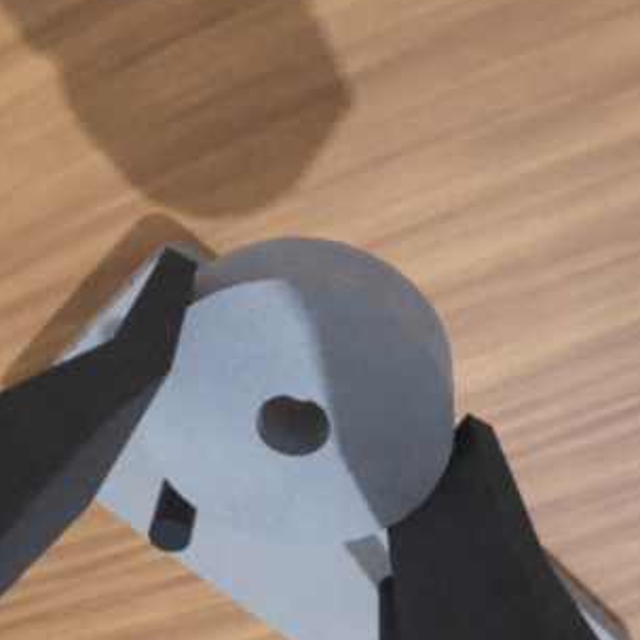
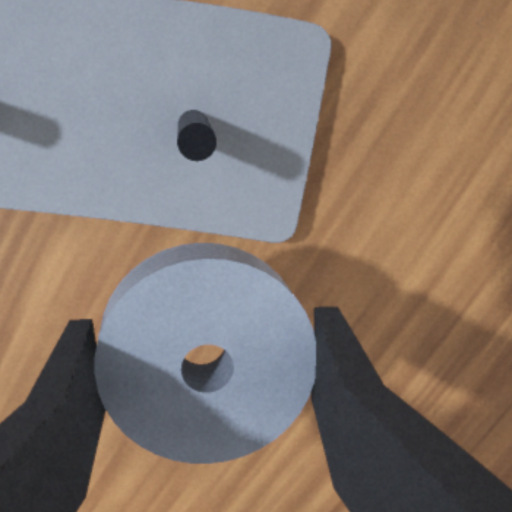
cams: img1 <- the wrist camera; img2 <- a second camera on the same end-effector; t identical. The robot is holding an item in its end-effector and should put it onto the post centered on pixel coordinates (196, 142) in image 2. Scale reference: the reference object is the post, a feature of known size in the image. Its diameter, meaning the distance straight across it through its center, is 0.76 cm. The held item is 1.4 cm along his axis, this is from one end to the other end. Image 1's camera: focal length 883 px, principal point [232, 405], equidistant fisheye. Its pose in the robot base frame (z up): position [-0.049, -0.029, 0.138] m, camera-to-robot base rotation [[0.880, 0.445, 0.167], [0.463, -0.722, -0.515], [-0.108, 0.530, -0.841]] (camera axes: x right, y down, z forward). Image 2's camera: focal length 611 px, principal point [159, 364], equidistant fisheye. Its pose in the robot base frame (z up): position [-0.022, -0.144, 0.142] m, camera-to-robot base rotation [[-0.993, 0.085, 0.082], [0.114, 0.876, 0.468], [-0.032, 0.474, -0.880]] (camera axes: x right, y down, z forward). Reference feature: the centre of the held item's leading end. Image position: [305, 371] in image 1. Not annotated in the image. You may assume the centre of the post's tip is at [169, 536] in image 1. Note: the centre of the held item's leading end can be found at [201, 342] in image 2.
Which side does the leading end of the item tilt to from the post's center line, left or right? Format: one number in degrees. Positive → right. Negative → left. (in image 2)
-3
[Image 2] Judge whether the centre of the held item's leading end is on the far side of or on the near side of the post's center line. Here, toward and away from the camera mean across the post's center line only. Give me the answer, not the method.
Far side
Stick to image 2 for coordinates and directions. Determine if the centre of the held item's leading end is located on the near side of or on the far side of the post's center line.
Far side
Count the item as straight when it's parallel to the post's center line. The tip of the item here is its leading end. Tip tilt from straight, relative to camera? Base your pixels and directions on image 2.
4° away from the camera.
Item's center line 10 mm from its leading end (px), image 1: [296, 409]
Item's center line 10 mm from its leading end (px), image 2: [205, 360]
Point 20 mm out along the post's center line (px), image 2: [200, 158]
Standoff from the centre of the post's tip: 2 mm
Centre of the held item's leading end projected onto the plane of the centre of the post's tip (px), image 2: [201, 337]
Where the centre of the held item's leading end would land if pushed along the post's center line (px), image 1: [305, 364]
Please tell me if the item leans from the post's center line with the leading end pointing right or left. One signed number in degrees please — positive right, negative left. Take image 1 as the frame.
+4
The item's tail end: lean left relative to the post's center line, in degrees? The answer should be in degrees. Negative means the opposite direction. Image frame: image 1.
+4
